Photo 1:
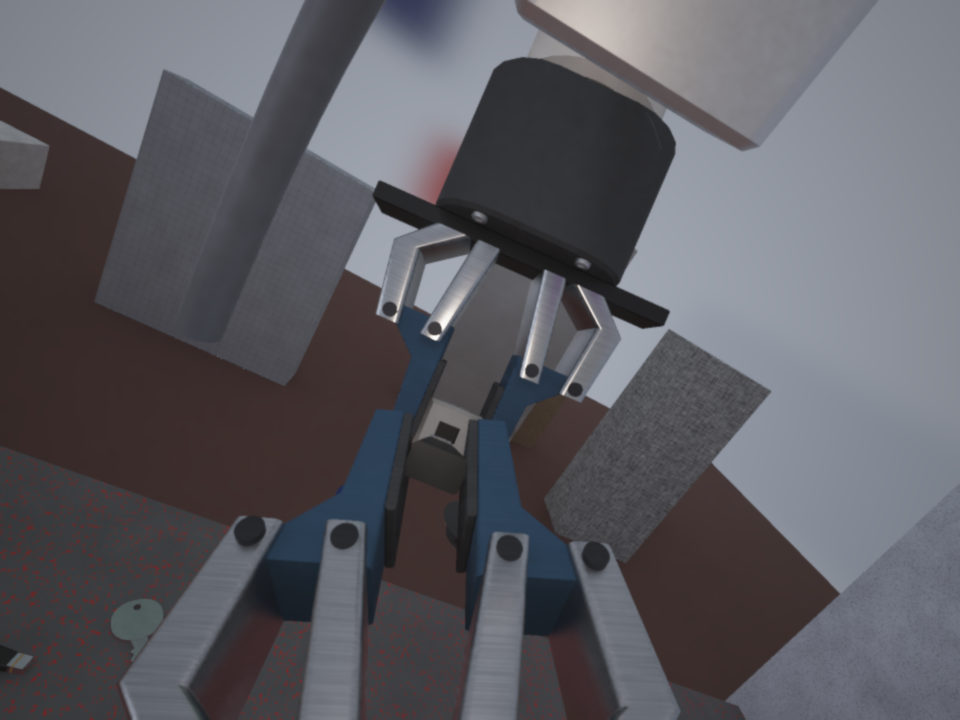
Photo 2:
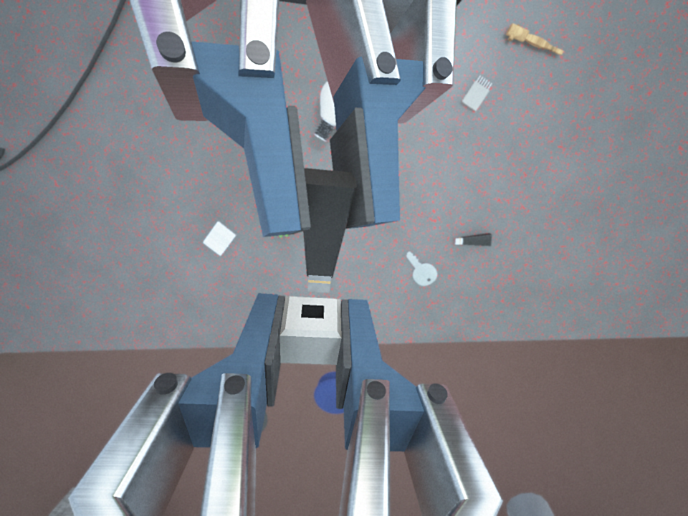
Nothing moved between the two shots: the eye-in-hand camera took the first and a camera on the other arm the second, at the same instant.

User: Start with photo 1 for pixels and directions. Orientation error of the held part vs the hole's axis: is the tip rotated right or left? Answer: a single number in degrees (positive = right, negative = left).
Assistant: 0.0
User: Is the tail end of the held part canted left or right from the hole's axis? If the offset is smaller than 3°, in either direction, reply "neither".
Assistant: neither
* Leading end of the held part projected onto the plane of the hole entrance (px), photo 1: (438, 442)
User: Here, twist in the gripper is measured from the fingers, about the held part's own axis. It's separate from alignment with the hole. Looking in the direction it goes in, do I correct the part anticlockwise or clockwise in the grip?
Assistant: anticlockwise
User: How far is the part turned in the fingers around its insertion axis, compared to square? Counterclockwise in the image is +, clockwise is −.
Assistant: -16.8°
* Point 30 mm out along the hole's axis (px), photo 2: (318, 234)
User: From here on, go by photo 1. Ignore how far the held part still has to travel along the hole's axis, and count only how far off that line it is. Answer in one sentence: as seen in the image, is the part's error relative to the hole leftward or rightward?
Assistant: Its error is leftward.
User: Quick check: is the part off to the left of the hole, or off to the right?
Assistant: It's off to the left.
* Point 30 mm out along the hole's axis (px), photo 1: (447, 445)
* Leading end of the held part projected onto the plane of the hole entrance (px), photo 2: (317, 302)
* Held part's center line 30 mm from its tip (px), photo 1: (436, 462)
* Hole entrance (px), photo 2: (312, 311)
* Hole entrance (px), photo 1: (446, 432)
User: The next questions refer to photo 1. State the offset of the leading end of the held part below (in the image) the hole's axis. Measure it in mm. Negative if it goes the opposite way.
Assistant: 3.0
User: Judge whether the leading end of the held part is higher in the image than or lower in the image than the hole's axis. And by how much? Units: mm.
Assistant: Lower, 3.0 mm
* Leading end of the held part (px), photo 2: (318, 287)
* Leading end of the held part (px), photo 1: (438, 445)
